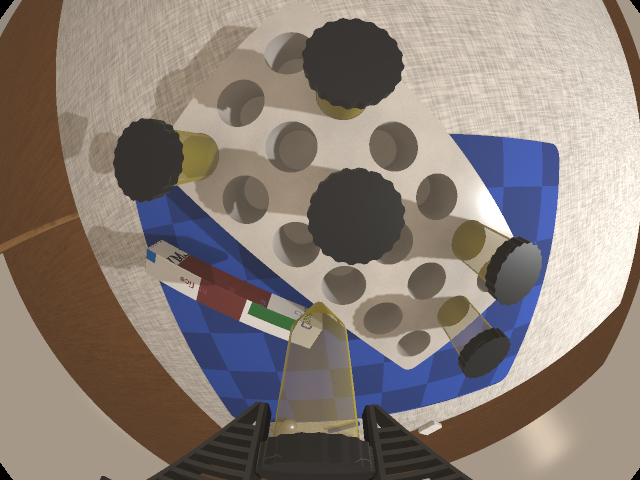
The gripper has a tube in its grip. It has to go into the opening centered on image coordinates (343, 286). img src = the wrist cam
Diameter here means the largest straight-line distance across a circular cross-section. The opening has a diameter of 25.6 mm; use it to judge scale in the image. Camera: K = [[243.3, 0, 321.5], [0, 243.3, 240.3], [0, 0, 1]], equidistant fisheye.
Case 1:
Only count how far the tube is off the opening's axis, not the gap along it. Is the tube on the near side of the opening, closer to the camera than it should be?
No

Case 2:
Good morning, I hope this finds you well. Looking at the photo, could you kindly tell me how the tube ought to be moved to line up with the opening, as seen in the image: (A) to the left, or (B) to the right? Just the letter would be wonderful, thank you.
B

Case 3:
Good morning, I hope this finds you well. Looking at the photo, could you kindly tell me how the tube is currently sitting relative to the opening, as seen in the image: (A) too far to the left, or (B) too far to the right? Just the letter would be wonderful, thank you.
A

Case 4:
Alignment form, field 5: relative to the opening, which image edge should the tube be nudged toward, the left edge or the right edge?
Right edge
